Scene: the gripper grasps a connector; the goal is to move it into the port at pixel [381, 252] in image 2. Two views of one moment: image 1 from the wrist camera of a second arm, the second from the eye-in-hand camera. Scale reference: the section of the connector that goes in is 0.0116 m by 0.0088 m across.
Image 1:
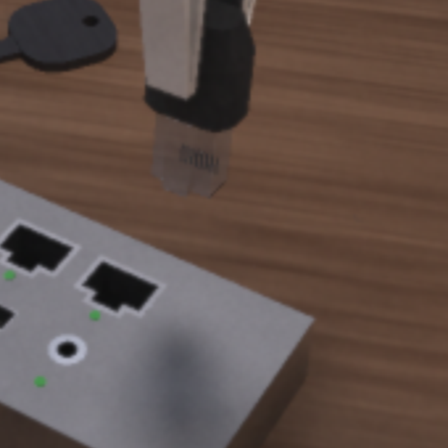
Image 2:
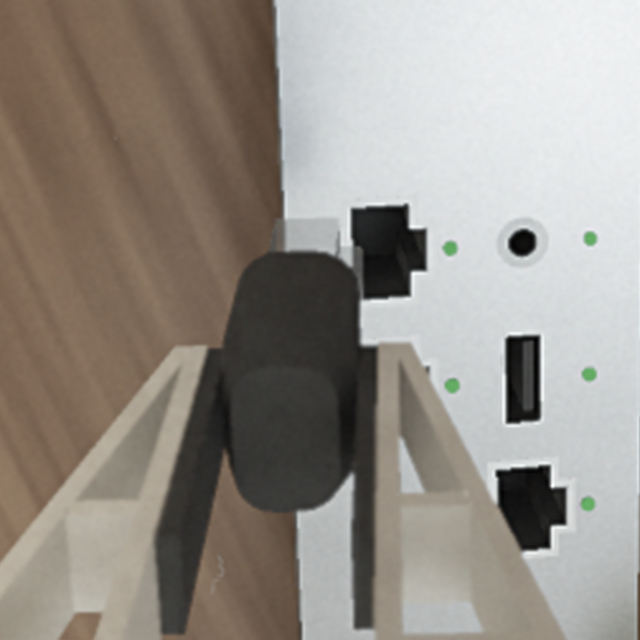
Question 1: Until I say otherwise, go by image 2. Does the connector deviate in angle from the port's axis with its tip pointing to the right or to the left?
right
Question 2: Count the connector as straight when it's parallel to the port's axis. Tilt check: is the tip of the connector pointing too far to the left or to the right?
right
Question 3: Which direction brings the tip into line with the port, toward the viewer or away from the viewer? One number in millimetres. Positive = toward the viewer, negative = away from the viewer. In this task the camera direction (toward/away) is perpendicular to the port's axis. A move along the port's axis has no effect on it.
-10
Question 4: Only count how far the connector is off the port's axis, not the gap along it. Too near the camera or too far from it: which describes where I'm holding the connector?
Too near the camera.
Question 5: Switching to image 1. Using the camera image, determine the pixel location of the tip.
(189, 178)
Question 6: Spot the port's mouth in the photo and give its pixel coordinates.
(120, 285)
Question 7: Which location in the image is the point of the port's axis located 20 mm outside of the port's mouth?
(121, 207)
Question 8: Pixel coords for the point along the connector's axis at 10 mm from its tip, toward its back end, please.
(193, 131)
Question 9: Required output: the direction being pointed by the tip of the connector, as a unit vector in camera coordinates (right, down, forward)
[-0.06, 0.80, 0.59]
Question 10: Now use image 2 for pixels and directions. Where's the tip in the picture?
(309, 268)
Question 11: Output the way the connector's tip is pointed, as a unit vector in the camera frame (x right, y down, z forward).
[-0.01, -0.23, 0.97]
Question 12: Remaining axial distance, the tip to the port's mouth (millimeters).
23 mm
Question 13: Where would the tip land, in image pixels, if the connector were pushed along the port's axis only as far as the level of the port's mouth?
(297, 198)
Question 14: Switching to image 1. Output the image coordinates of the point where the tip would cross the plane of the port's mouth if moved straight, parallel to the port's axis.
(184, 268)
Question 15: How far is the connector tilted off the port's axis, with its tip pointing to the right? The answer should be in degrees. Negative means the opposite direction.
-1.9
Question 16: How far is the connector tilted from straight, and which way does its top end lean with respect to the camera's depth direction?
6.9 degrees, top end away from the camera
